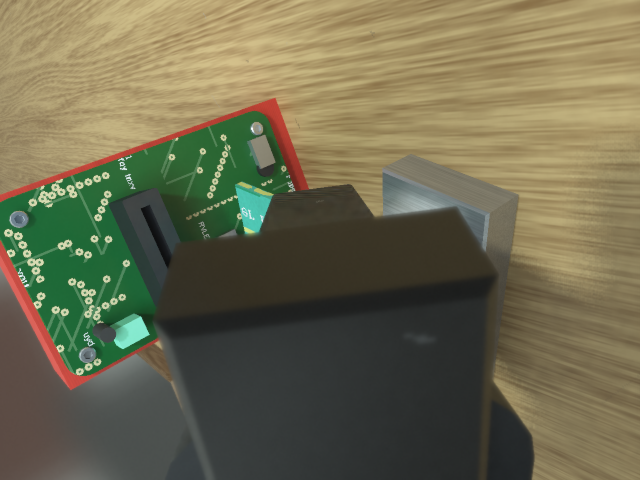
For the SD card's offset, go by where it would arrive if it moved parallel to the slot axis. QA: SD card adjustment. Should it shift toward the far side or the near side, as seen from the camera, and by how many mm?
Near side, 16.6 mm
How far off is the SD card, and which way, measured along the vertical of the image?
6.7 mm toward the top
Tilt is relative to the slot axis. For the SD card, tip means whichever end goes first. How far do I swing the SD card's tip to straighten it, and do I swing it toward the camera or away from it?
12.4°, away from the camera
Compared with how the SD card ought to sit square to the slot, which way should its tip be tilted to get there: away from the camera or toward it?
Away from the camera
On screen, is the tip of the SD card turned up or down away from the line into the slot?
up
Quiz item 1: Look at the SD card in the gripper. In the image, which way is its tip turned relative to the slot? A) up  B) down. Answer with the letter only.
A
